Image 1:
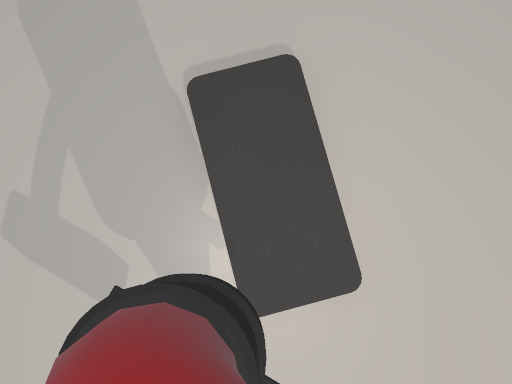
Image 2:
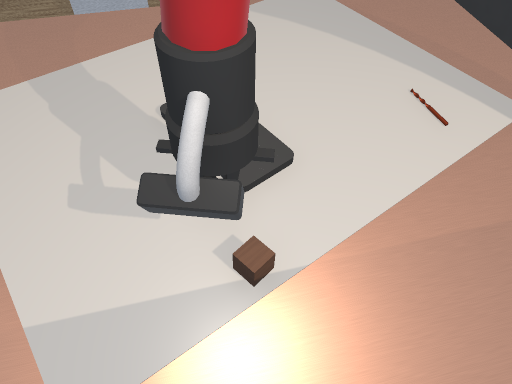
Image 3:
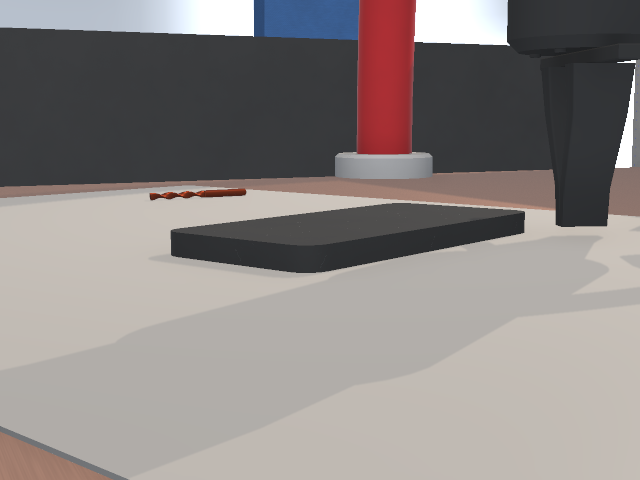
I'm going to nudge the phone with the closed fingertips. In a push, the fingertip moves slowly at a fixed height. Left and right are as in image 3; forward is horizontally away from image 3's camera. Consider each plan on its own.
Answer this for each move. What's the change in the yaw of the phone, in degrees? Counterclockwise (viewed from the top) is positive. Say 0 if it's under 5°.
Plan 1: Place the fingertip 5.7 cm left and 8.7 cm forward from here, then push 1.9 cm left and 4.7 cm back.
0
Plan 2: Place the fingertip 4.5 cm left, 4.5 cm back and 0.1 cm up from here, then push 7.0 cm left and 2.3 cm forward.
-21
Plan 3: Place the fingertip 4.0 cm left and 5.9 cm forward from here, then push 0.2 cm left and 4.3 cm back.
-11
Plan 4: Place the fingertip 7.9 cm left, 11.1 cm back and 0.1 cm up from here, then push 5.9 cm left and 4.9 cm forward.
-27
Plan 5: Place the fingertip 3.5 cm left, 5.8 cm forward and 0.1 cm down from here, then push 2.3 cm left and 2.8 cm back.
0
